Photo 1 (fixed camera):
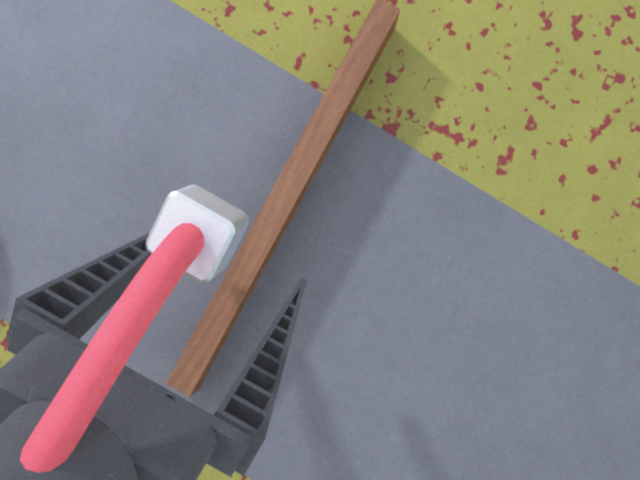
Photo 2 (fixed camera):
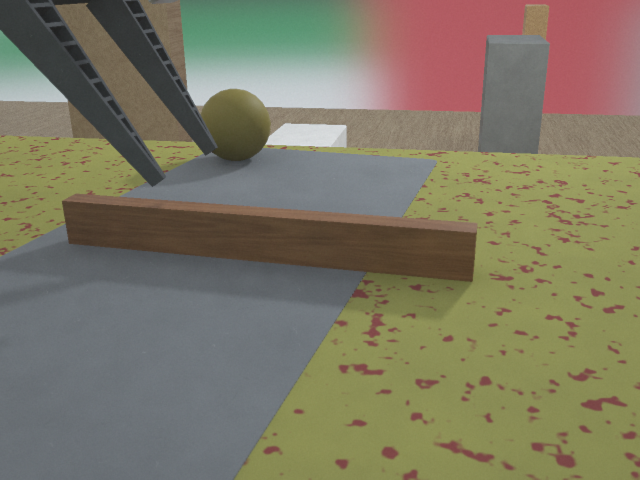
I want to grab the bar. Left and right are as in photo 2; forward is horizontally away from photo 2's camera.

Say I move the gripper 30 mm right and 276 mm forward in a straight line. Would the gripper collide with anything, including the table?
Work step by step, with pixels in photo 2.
Path of the gripper's tip: (187, 165) to (267, 93)
Height above the table: 58 mm to 58 mm
After 190 mm, a finger hits the ball at (260, 105).
Answer: Yes
